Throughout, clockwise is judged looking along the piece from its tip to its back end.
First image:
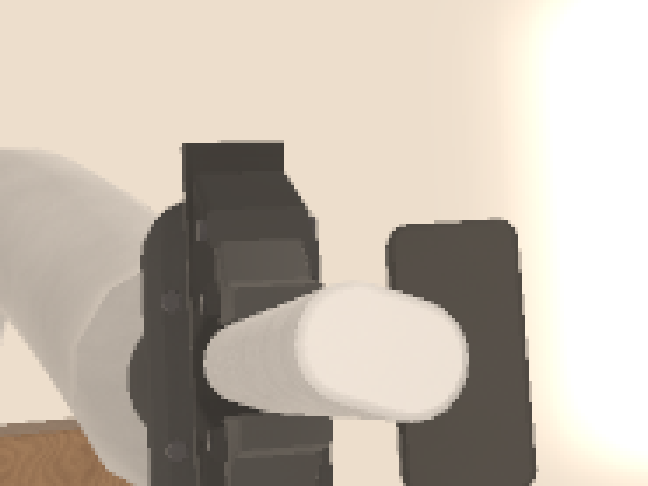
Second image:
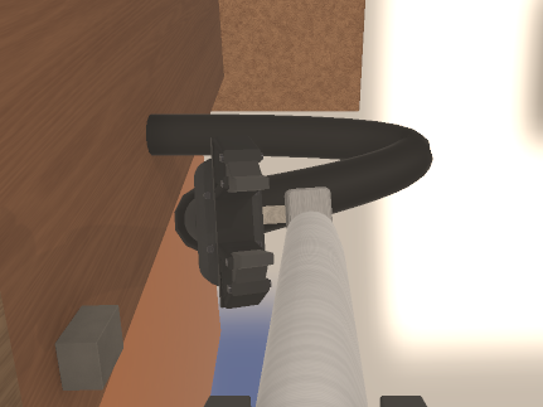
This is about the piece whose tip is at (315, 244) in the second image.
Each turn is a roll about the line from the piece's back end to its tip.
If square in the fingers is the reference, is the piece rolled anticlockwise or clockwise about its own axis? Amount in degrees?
Clockwise, 21 degrees
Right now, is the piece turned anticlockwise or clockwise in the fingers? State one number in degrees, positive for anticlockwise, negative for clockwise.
-21
